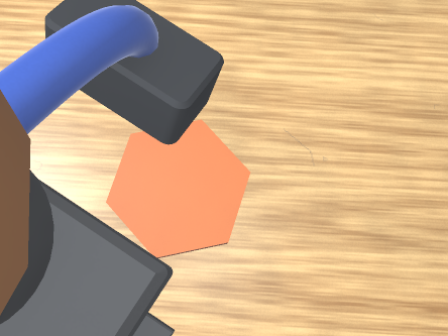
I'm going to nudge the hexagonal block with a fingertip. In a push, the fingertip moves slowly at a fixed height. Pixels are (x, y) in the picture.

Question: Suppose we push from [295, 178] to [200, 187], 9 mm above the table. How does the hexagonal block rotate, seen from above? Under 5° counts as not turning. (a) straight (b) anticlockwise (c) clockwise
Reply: a
